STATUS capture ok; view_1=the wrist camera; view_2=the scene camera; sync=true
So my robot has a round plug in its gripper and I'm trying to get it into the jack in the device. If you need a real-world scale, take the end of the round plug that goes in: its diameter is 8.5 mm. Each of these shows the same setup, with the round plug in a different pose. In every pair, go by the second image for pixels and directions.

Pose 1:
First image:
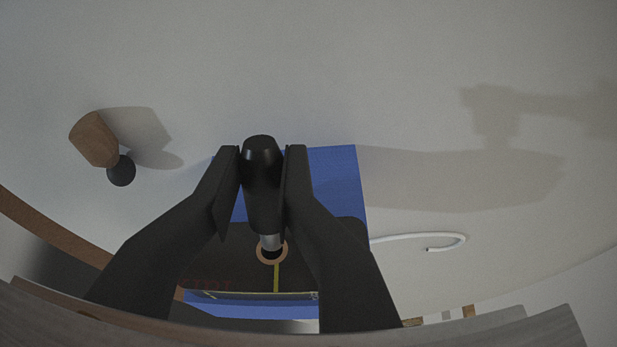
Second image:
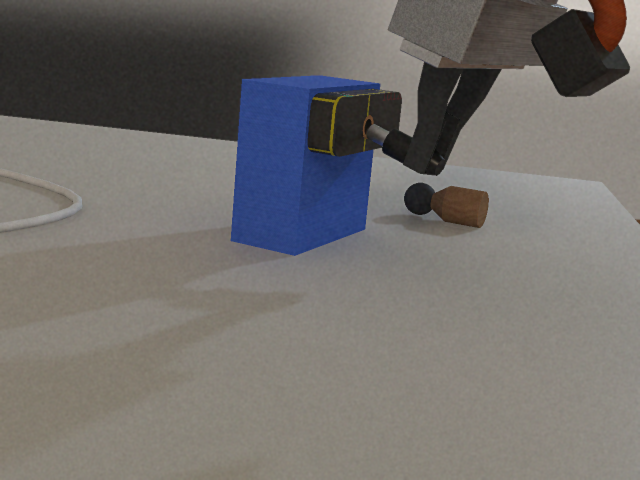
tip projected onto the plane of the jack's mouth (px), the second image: x=367, y=130

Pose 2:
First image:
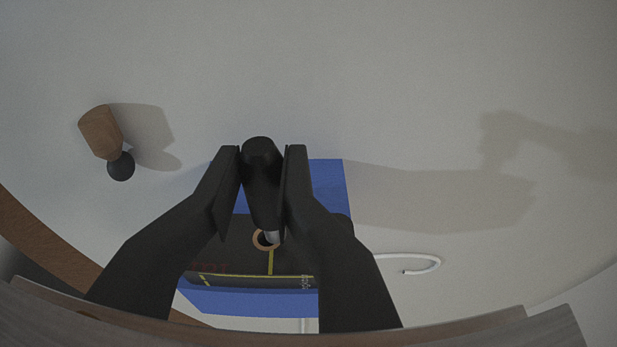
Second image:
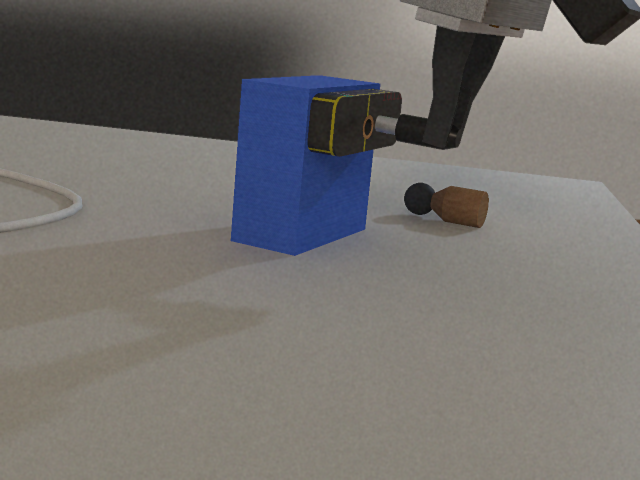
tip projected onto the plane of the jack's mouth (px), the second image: x=365, y=121

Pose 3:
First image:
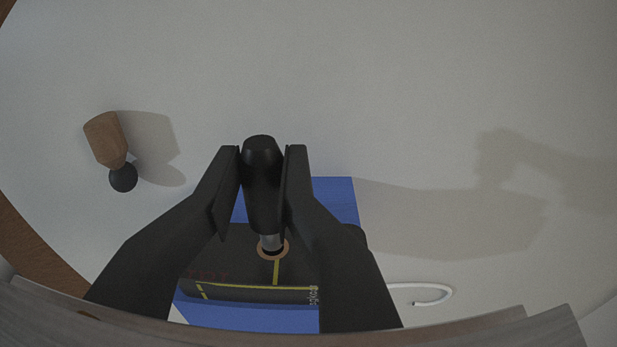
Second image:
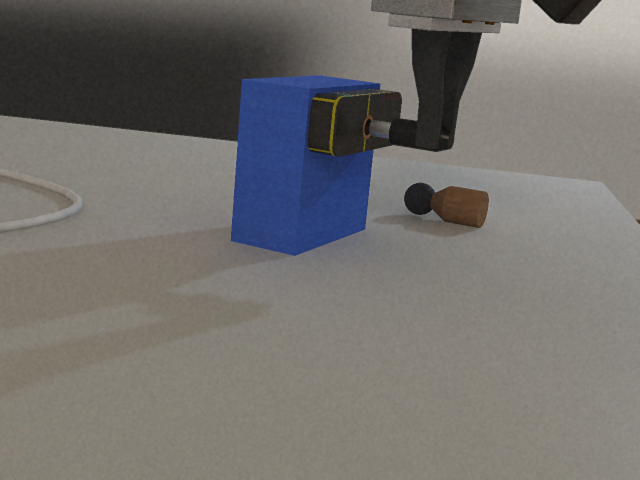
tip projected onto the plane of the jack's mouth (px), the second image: x=368, y=127

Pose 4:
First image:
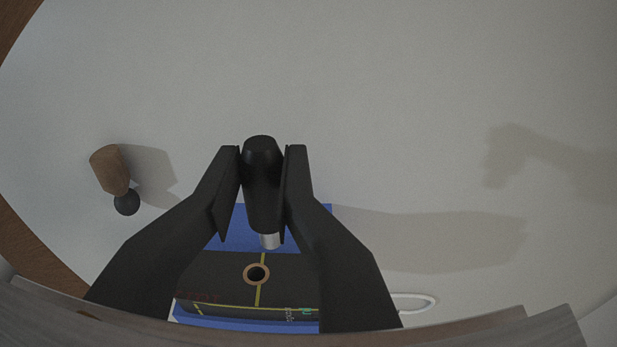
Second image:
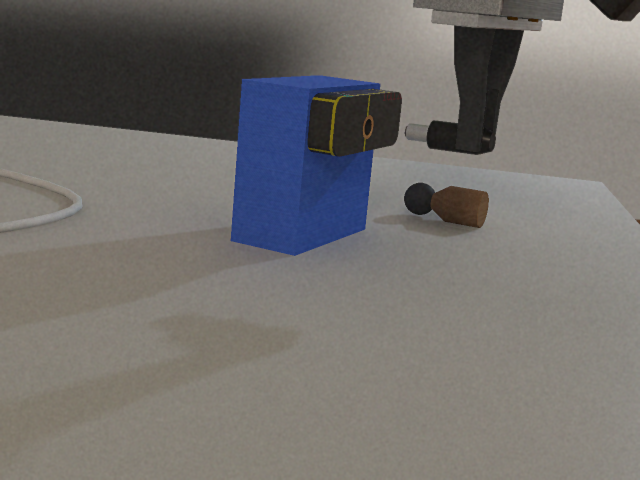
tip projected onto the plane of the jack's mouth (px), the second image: x=360, y=123
